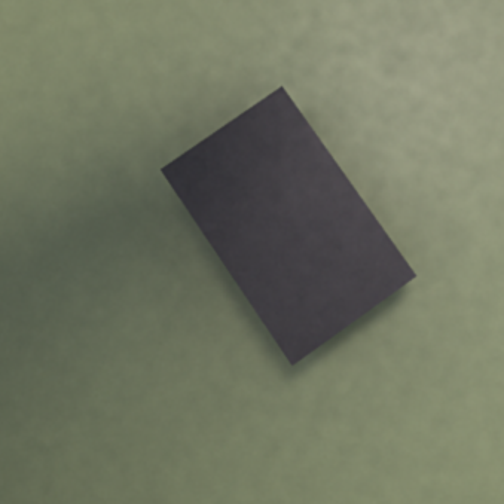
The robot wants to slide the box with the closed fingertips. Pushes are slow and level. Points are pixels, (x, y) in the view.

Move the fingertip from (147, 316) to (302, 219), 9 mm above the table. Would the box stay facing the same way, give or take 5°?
Yes
